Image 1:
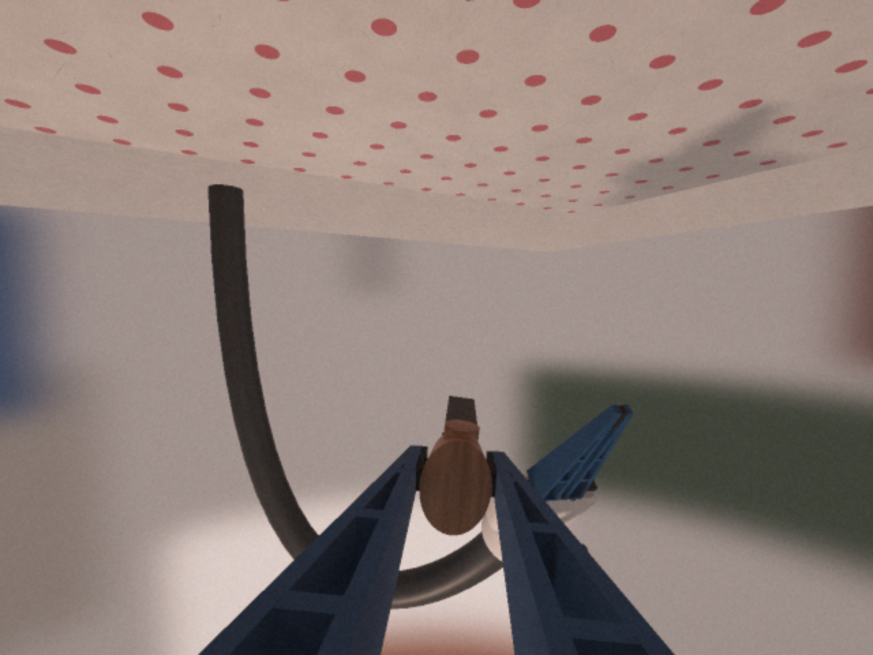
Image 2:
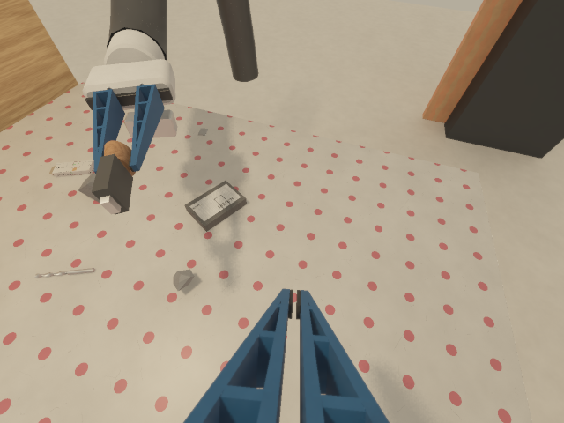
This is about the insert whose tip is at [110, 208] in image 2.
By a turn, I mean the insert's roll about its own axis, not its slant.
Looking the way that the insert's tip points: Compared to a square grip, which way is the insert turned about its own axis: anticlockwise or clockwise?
Clockwise
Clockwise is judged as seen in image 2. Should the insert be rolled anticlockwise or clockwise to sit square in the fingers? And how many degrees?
4° clockwise
